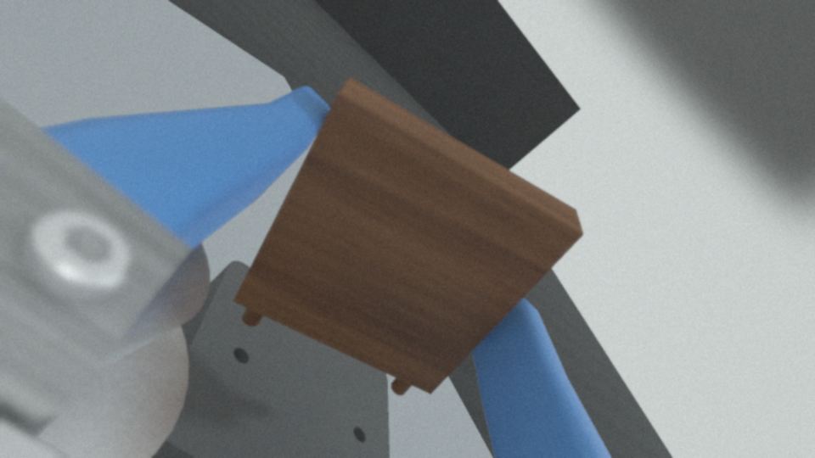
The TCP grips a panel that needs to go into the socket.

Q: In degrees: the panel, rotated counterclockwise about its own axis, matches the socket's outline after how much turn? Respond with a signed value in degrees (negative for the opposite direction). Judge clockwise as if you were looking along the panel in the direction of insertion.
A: 4
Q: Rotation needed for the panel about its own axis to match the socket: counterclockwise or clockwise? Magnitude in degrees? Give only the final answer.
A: 4° counterclockwise
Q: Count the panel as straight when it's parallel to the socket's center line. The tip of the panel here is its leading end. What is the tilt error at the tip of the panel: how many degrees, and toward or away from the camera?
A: 17° away from the camera
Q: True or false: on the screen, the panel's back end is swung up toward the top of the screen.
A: True
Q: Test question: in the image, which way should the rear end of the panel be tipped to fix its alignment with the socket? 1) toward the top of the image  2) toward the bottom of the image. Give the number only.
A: 2
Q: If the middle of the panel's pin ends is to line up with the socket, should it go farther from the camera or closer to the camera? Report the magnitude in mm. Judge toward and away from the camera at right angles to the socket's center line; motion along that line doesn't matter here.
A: 4.3 mm farther
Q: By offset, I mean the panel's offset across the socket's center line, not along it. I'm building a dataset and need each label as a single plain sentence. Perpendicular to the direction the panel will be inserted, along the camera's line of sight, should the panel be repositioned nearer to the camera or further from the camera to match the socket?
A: It should be repositioned further from the camera.
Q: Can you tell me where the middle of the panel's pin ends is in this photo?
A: [325, 356]
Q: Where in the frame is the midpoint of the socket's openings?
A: [303, 397]
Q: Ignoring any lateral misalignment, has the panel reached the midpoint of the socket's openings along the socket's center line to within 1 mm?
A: no
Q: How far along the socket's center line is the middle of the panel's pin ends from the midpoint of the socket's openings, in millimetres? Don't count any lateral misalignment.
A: 15.9 mm
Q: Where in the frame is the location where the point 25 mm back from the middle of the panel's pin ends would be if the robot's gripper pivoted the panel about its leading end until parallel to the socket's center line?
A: [395, 298]
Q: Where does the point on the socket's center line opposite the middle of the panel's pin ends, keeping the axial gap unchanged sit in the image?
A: [343, 364]
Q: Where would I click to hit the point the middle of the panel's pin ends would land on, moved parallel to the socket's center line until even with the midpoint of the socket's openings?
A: [285, 389]
